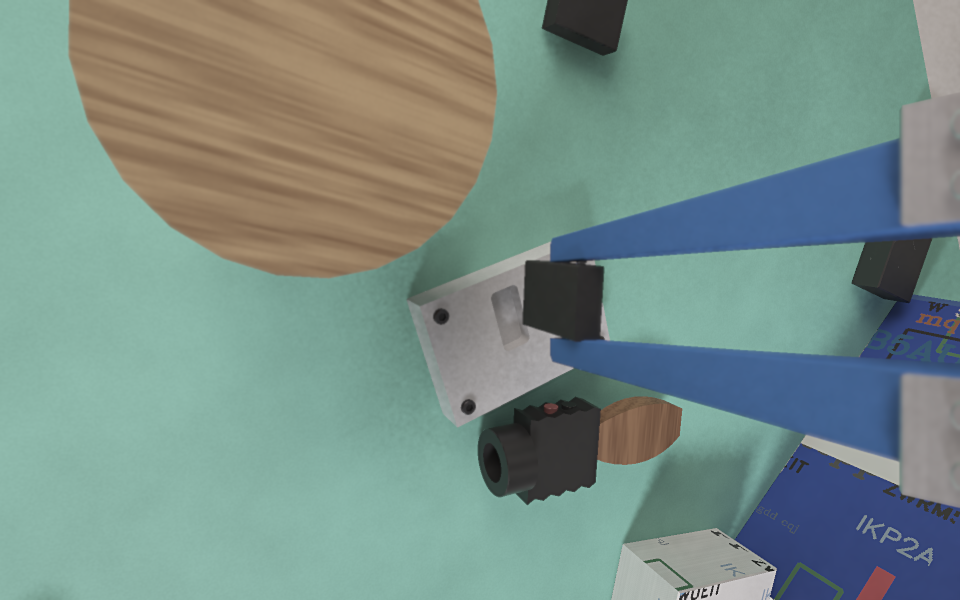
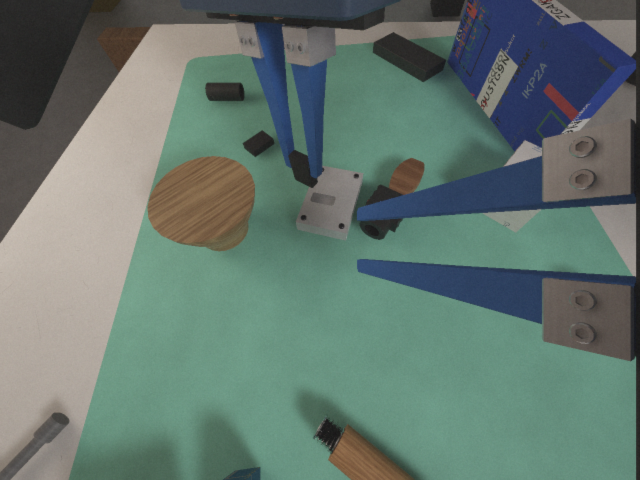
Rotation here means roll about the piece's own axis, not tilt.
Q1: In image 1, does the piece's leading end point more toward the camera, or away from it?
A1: away
